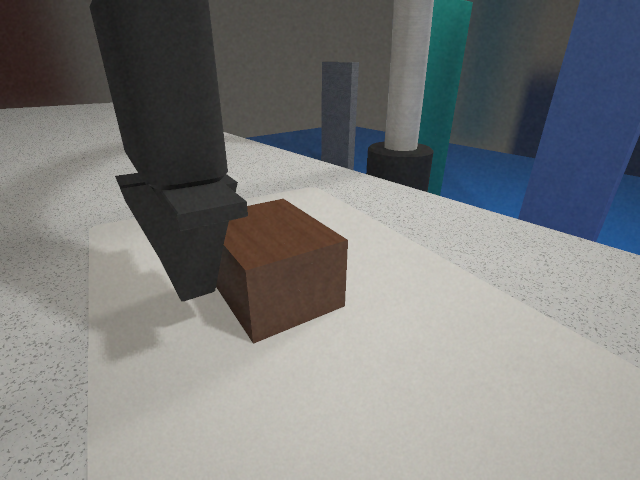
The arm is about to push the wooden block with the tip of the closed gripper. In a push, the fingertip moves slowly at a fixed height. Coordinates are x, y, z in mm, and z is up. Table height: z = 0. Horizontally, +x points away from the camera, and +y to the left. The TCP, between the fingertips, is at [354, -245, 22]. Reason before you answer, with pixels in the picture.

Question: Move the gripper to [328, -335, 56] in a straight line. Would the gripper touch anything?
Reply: Path of the gripper's tip: [196, 292] to [390, 261]
Height above the table: 22 mm to 56 mm
After 10 mm, a finger hits the wooden block at [224, 245].
Answer: Yes.
